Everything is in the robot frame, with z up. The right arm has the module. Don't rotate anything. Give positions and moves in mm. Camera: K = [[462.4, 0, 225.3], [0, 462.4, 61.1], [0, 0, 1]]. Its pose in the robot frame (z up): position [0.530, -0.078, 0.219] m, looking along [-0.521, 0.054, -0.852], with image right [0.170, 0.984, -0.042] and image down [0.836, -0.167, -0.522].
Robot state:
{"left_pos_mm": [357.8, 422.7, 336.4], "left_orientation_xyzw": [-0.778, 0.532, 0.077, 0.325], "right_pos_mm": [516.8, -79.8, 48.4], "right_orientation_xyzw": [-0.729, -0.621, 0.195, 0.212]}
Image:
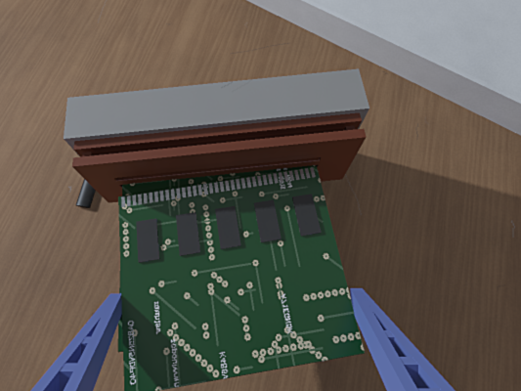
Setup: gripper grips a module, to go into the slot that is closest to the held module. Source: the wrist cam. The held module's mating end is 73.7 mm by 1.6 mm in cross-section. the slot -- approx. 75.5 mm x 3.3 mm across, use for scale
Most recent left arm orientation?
[-0.778, 0.532, 0.077, 0.325]

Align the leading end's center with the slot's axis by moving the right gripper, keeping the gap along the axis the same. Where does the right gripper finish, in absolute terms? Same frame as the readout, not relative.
[516.8, -79.6, 52.0]
